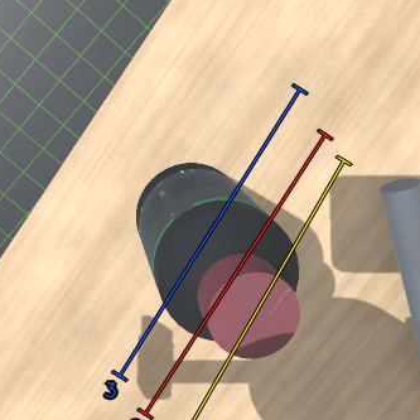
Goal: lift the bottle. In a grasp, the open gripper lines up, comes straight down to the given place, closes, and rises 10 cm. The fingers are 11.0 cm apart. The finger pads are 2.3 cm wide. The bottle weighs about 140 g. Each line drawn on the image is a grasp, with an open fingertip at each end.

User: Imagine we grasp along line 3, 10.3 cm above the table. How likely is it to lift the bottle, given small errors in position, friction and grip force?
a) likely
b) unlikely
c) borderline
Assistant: b
